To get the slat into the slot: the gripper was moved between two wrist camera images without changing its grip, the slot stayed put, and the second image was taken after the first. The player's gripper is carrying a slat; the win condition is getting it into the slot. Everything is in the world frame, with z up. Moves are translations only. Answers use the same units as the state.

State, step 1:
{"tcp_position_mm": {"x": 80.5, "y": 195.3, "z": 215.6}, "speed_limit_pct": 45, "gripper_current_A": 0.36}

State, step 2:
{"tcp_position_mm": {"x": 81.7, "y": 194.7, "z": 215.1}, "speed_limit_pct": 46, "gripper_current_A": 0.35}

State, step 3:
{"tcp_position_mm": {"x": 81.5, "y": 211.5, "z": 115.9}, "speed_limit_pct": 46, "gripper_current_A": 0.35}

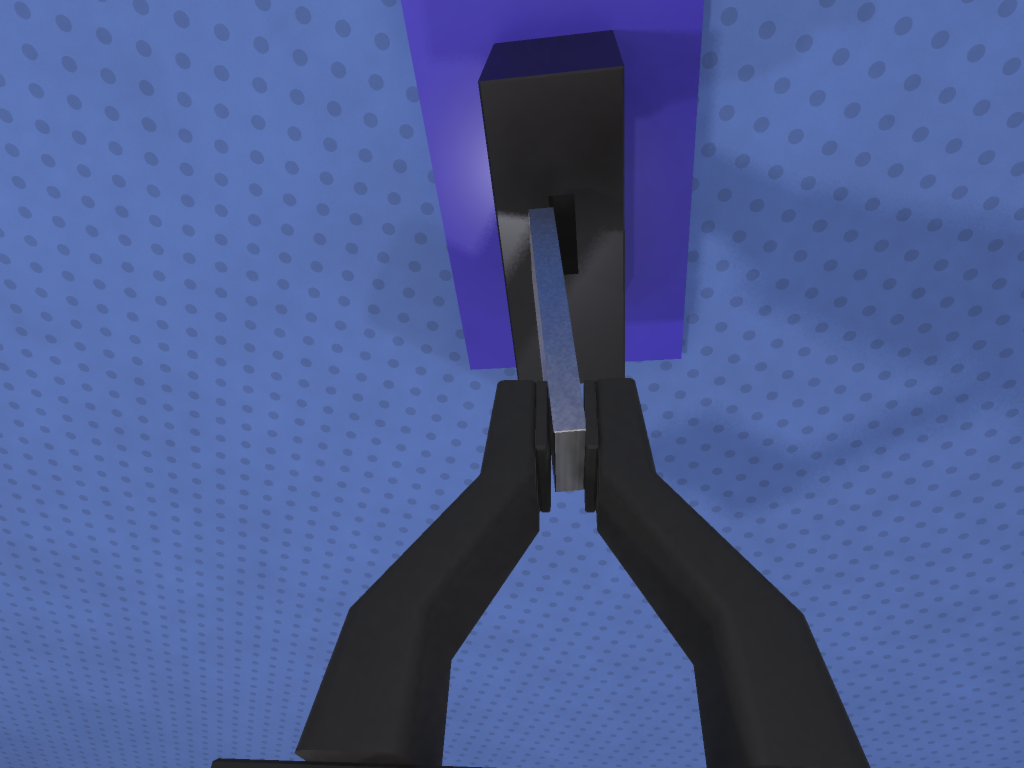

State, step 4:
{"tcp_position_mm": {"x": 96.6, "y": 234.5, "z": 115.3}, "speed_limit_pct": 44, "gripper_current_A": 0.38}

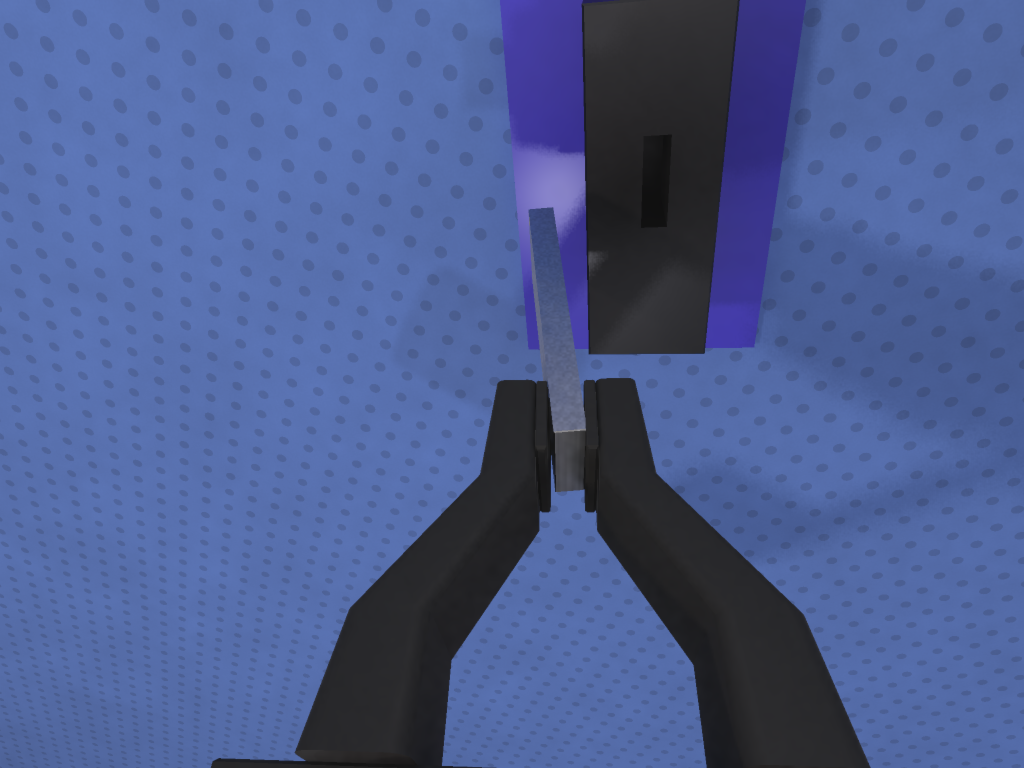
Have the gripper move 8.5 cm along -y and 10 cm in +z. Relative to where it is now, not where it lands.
{"x": 0.0, "y": -85.0, "z": 100.0}
